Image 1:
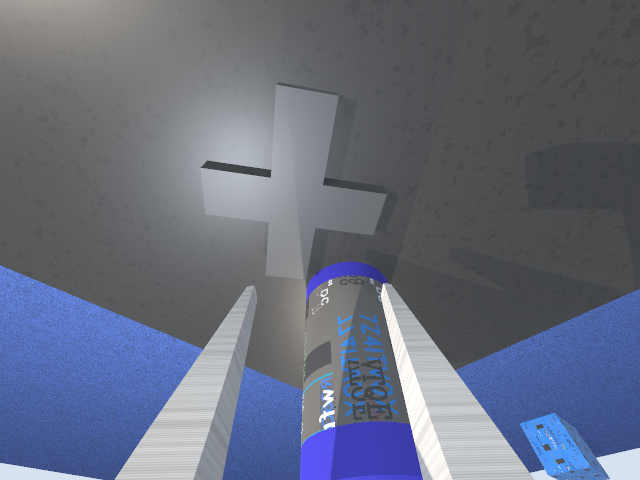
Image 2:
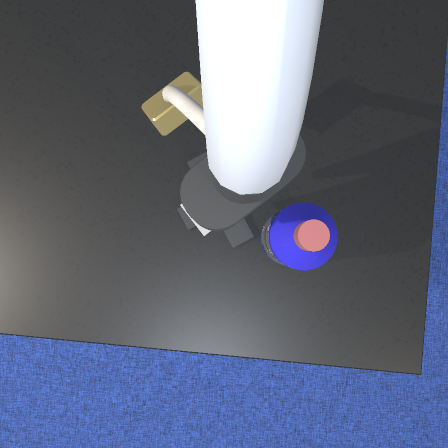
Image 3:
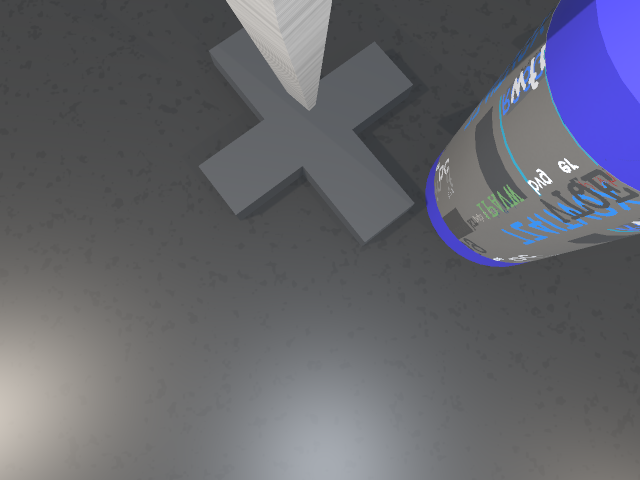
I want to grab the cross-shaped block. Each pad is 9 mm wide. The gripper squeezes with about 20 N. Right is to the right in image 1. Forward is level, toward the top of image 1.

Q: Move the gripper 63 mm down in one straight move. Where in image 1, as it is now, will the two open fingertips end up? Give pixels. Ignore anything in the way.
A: [273, 218] and [361, 217]

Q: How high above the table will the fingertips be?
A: 6 mm

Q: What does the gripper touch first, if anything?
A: The cross-shaped block

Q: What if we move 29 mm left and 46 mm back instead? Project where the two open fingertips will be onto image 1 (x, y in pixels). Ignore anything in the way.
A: [214, 351] and [317, 349]

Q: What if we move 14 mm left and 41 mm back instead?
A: [240, 345] and [344, 343]
